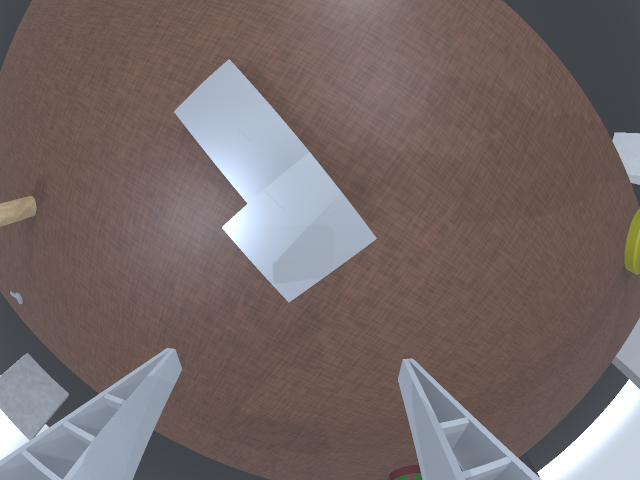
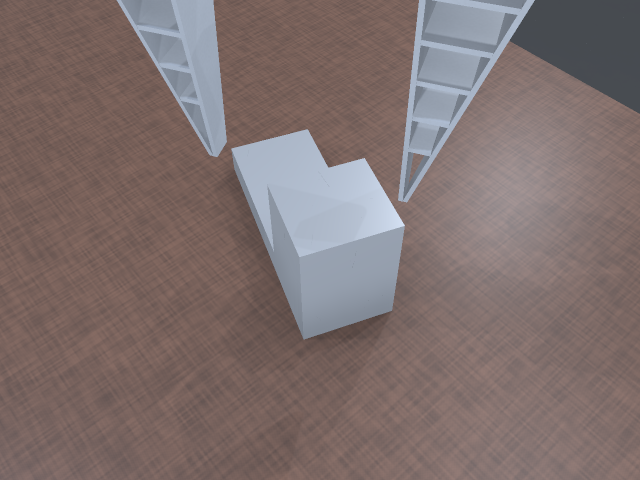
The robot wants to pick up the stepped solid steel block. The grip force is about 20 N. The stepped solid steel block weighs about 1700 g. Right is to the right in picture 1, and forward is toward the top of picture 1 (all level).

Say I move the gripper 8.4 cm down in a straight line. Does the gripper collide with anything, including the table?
No.
